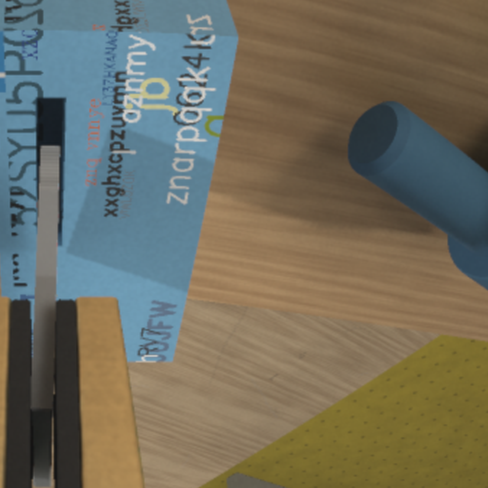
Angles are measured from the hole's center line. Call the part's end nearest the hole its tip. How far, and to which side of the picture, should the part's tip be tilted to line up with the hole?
2° to the left
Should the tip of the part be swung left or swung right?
It should be swung left.
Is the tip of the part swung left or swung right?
It's swung right.
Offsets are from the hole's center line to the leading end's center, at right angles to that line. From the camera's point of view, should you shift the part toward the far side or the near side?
The near side
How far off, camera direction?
1.2 mm too far from the camera.
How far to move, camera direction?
1.2 mm toward the camera.
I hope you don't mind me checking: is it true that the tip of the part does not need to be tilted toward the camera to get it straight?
Yes
